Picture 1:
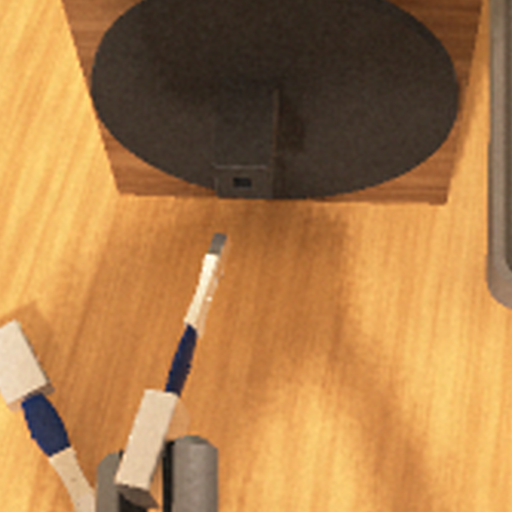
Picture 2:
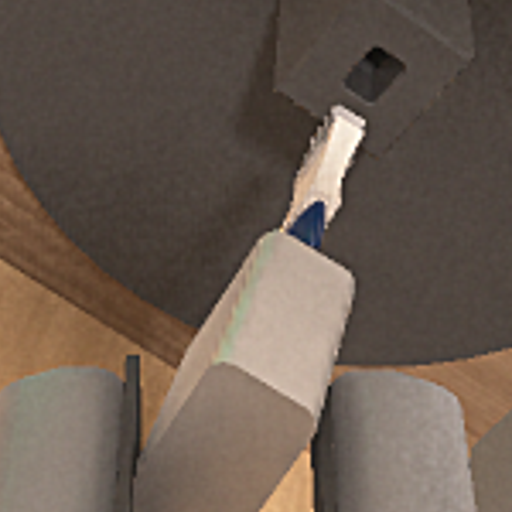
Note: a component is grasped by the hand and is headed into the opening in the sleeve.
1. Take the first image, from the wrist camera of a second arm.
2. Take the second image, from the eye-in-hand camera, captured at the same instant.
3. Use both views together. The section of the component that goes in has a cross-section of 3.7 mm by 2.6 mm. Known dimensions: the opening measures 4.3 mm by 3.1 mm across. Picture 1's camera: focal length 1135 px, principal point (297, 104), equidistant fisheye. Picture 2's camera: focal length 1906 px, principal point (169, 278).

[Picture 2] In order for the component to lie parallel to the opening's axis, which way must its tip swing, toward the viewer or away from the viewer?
toward
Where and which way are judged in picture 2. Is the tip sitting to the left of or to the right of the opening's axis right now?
left
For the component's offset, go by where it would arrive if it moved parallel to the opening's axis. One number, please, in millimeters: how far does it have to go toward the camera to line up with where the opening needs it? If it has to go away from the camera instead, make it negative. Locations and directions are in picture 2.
-1.2 mm
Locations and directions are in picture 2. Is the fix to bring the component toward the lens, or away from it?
Away from the lens, 1.2 mm.
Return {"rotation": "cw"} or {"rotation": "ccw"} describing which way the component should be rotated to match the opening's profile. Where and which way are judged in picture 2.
{"rotation": "cw"}
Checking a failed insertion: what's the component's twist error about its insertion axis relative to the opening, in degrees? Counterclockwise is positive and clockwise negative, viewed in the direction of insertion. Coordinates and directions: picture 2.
7°
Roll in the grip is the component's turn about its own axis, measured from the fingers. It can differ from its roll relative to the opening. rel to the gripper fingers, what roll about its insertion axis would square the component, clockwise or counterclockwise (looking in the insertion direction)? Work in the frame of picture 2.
counterclockwise
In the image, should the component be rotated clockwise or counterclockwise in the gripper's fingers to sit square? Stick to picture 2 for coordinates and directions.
counterclockwise
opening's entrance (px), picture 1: (242, 183)
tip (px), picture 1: (222, 238)
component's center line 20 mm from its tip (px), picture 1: (190, 336)
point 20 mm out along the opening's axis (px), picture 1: (234, 282)
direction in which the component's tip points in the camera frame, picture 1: [0.24, -0.77, 0.59]
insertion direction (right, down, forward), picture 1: [0.05, -0.83, 0.56]
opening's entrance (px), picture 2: (373, 76)
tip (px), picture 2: (338, 132)
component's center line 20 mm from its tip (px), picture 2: (300, 236)
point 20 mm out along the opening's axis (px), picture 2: (376, 209)
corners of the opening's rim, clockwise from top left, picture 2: (375, 45), (406, 67), (371, 106), (340, 84)
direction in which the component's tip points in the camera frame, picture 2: [0.20, -0.39, 0.90]
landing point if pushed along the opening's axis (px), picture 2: (338, 62)
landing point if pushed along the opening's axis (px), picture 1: (227, 185)
